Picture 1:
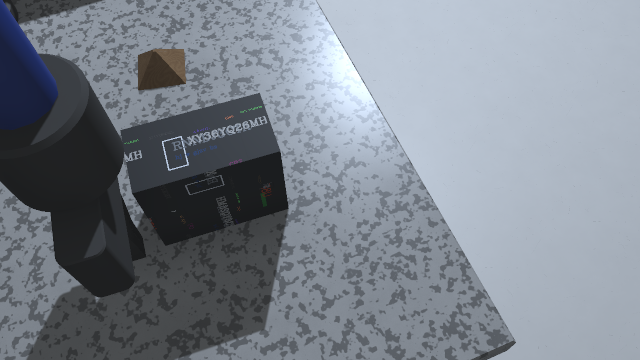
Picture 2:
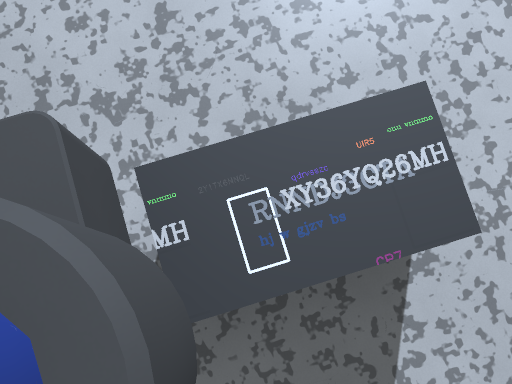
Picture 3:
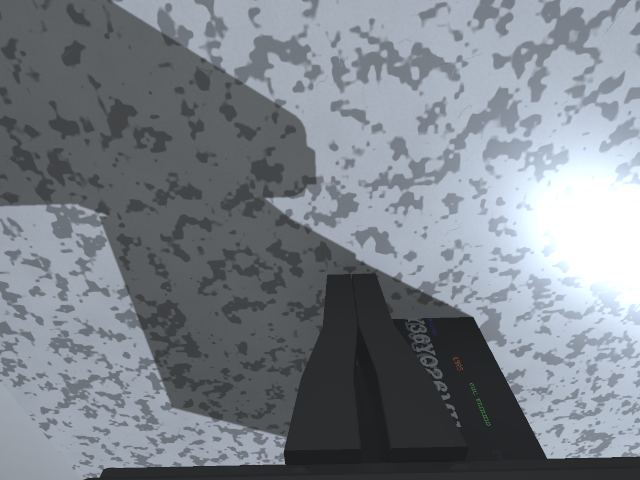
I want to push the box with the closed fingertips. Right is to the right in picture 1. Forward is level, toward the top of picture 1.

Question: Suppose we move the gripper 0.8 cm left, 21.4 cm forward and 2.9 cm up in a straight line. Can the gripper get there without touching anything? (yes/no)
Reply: no
